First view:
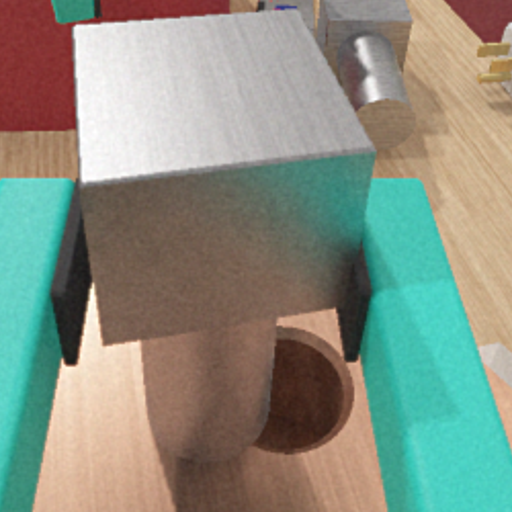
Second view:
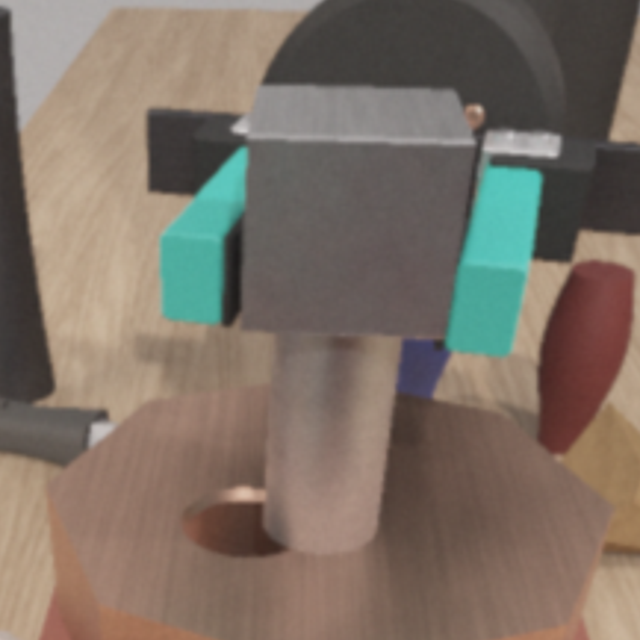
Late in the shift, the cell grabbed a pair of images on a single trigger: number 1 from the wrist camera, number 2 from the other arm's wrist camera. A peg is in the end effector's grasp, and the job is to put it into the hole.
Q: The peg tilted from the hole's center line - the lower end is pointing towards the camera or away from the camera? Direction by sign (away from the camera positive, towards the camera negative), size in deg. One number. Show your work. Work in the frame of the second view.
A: If it were straight, the peg would be seen about 59° from end-on
It's seen about 59° from end-on
Its top leans 59 - 59 = 0°
Answer: 0

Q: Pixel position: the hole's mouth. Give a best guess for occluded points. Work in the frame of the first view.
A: [284, 385]

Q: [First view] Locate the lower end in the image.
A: [208, 401]

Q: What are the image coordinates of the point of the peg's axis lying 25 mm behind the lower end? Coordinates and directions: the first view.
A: [208, 328]

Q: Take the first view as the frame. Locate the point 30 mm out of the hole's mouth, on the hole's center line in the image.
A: [293, 296]

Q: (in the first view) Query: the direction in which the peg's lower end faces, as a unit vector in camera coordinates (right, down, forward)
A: [-0.04, 0.80, 0.59]

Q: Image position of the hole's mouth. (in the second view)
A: [246, 521]

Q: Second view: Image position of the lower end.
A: [319, 523]

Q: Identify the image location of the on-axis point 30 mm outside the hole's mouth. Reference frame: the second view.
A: [251, 397]

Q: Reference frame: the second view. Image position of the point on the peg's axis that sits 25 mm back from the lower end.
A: [329, 420]

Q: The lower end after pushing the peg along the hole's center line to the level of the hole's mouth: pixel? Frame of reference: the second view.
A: [319, 523]

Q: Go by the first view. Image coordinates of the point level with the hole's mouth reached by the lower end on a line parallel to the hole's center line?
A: [208, 402]

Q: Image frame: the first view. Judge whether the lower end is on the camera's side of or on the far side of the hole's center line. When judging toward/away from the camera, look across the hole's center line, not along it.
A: camera's side
